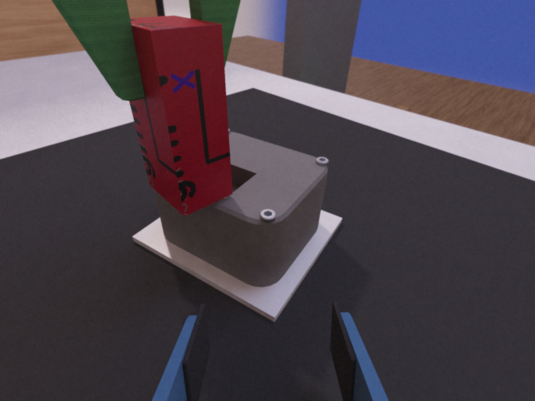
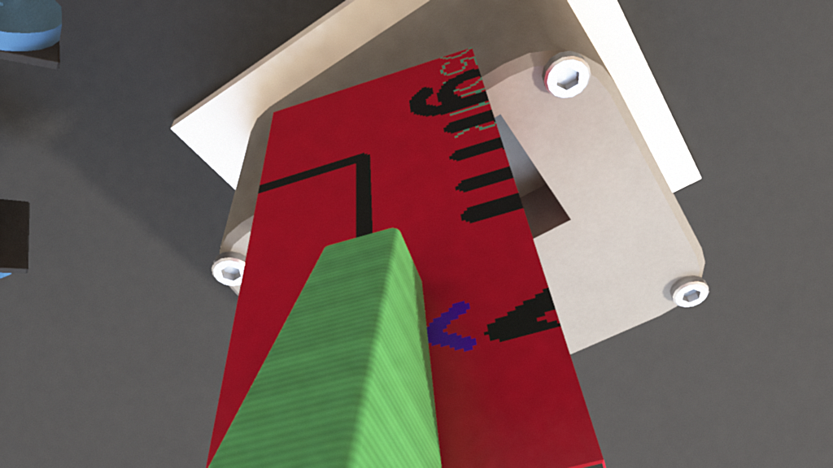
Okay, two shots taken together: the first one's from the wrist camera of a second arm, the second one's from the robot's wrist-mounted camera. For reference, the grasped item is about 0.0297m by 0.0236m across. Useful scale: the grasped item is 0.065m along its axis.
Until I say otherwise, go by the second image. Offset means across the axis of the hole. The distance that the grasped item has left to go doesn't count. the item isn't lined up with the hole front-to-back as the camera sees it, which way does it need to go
back, away from the camera

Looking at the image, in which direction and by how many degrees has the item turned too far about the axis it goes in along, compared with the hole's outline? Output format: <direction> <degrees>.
clockwise 15.8

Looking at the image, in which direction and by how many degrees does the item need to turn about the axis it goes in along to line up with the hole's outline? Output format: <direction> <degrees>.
counterclockwise 15.8

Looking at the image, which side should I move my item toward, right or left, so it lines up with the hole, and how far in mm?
Right, 8 mm

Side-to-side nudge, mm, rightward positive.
8 mm

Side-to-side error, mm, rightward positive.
-8 mm
